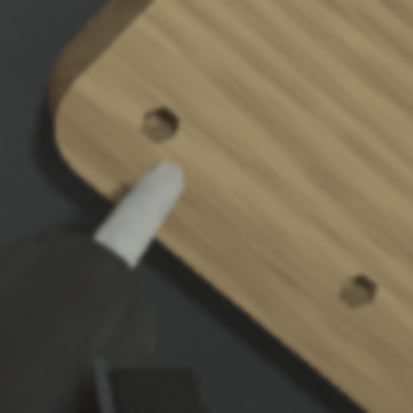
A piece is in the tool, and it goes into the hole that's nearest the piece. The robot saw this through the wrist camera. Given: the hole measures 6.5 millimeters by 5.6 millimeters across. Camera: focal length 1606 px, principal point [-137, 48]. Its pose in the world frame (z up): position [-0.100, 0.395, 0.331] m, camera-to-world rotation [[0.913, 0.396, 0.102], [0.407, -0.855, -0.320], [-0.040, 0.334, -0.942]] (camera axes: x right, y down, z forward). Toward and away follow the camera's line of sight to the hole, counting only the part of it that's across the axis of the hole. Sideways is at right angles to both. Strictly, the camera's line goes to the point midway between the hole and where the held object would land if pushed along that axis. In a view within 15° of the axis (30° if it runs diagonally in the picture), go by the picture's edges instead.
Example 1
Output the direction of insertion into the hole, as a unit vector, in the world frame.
[0.00, 0.00, -1.00]

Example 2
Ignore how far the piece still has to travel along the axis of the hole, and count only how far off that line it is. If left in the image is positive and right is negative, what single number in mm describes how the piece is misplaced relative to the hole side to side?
+1.8 mm

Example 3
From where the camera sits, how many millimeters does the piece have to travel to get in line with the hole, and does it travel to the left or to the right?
1.8 mm, to the right

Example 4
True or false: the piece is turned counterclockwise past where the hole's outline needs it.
True

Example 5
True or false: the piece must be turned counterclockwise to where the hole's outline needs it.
False

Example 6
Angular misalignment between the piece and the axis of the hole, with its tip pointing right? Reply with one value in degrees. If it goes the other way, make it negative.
10

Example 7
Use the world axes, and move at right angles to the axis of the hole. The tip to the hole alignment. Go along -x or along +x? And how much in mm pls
+x, 1.5 mm

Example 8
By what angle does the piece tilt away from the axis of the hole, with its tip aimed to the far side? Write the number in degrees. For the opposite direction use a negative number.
18
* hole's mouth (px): [160, 125]
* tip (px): [165, 179]
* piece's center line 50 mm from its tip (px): [110, 256]
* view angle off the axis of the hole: 24 deg
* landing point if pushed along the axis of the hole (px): [148, 127]
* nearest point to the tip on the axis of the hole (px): [178, 176]
